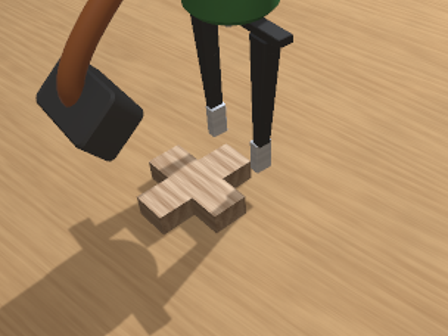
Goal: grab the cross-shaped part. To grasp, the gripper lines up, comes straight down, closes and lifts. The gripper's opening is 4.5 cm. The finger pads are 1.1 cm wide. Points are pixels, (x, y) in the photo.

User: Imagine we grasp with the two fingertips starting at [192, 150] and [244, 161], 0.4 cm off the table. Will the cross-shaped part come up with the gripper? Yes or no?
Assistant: No
